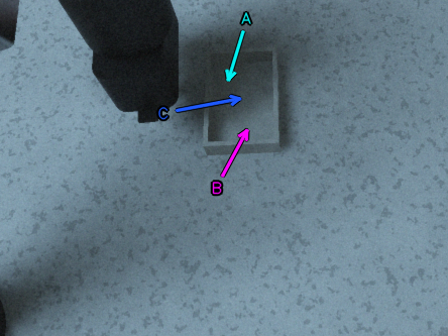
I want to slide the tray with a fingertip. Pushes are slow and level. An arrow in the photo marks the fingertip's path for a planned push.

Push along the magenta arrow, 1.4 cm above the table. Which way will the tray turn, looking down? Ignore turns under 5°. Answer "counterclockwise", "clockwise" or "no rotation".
counterclockwise
